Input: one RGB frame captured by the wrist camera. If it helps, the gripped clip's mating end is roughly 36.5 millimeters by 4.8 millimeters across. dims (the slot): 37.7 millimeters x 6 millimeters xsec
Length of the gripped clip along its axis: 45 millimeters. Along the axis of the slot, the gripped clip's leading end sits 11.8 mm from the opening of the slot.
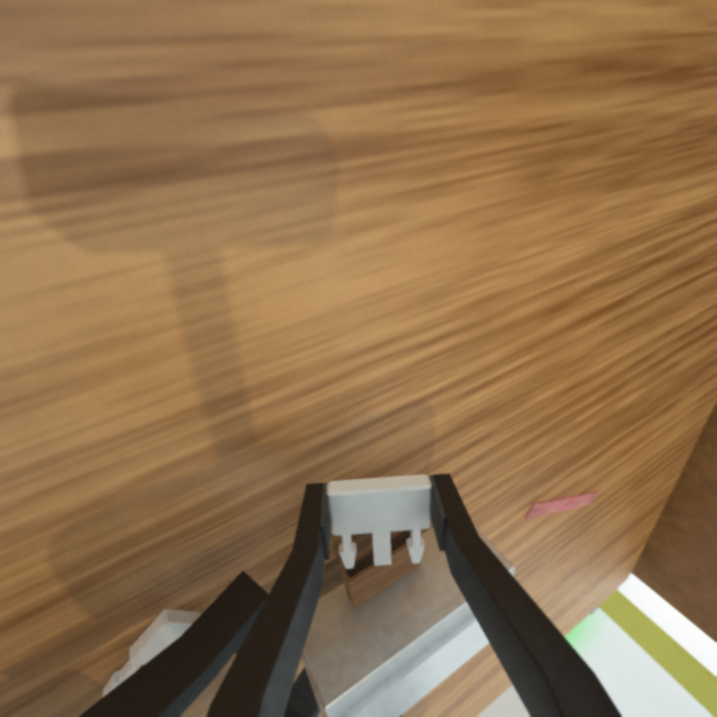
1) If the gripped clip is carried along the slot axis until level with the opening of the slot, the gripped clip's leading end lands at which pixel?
[384, 575]
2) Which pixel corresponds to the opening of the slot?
[380, 551]
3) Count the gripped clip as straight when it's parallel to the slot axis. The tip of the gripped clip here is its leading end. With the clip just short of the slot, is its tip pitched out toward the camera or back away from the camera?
Out toward the camera
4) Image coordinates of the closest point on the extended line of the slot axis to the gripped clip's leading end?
[378, 537]
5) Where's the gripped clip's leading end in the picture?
[382, 560]
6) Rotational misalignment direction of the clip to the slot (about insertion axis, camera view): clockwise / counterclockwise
clockwise
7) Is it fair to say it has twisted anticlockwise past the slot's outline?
No
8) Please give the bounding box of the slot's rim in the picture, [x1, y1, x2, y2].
[343, 527, 416, 578]
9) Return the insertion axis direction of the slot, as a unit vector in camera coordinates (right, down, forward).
[0.11, 0.85, 0.52]
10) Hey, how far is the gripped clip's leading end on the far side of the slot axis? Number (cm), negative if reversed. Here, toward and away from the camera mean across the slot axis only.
-1.1
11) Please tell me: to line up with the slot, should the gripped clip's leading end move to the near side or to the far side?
Far side
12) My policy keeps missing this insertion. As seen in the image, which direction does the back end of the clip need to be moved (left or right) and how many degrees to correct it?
Left, 4 degrees
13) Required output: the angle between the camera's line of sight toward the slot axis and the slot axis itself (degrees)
31
